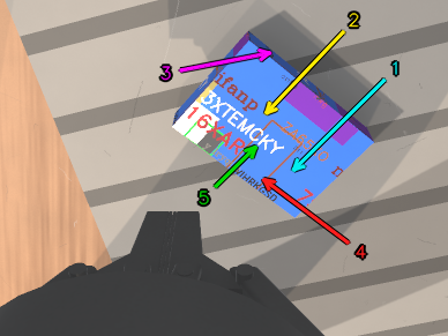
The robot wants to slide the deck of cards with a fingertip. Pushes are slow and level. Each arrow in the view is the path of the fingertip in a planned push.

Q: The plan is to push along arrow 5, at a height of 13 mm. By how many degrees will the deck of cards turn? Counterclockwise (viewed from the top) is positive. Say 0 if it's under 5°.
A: 0
